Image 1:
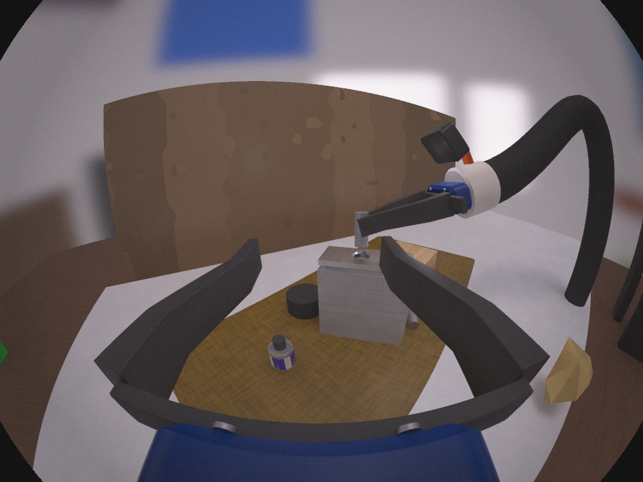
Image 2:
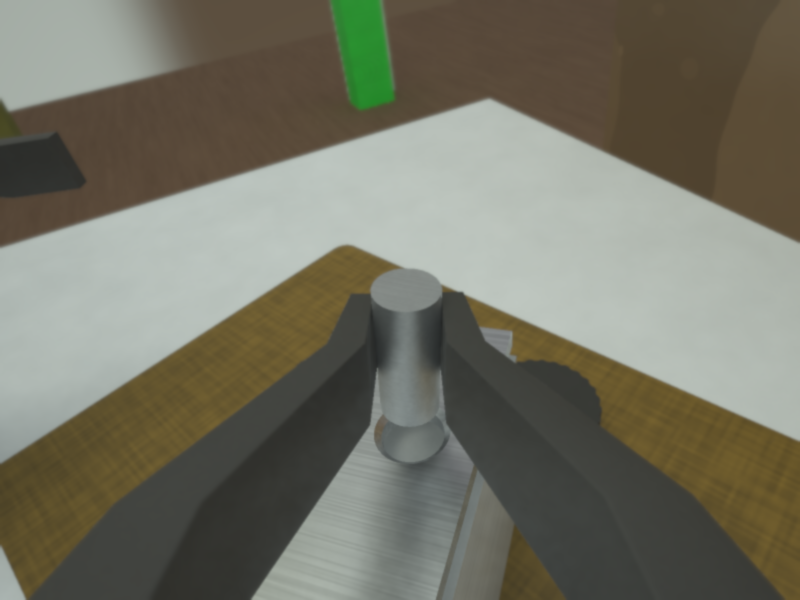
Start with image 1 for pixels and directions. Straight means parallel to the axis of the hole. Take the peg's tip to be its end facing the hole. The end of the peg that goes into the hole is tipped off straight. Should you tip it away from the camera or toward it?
away
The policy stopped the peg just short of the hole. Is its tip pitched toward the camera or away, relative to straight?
Its tip is pitched toward the camera.
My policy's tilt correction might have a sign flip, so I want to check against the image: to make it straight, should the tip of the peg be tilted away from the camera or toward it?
The tip should be tilted away from the camera.
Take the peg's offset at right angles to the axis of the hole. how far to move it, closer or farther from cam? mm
closer, 0.8 mm
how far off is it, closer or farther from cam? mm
farther, 0.8 mm
